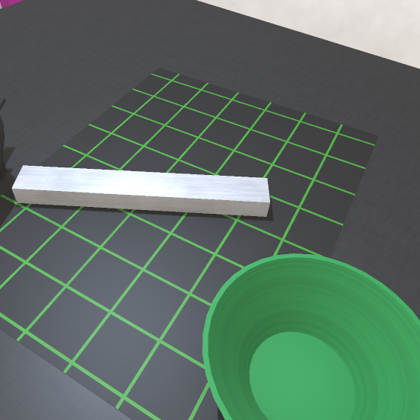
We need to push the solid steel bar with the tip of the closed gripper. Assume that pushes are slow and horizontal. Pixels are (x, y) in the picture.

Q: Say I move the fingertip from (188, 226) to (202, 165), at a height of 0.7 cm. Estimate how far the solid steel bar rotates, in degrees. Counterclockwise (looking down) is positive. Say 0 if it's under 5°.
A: 30
